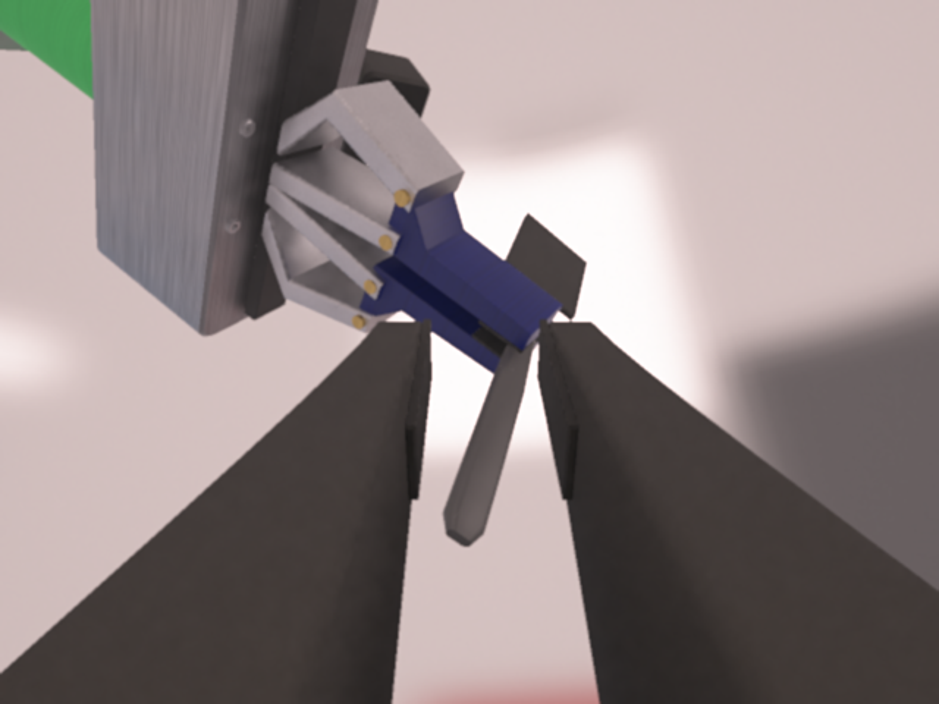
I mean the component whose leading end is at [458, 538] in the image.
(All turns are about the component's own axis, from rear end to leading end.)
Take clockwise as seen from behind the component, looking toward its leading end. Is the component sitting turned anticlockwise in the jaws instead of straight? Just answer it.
yes

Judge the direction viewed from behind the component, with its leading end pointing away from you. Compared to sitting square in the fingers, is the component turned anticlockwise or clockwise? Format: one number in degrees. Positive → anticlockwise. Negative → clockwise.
14.5

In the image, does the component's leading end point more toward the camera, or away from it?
toward
